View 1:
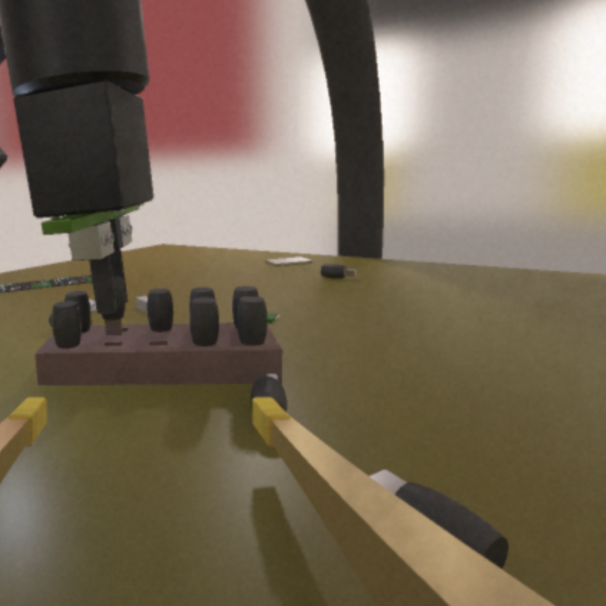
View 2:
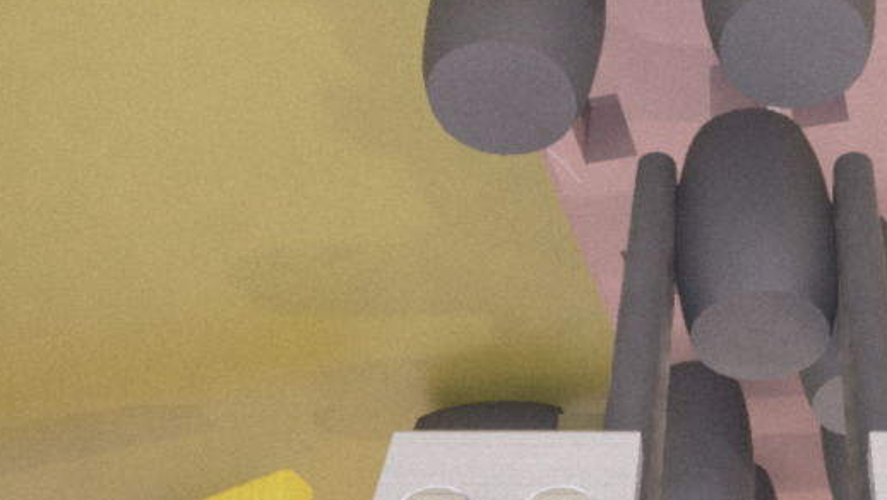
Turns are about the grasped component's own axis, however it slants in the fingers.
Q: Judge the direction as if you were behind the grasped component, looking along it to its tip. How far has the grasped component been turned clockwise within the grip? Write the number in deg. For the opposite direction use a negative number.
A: -14
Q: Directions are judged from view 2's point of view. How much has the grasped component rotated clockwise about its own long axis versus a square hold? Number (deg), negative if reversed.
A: -14
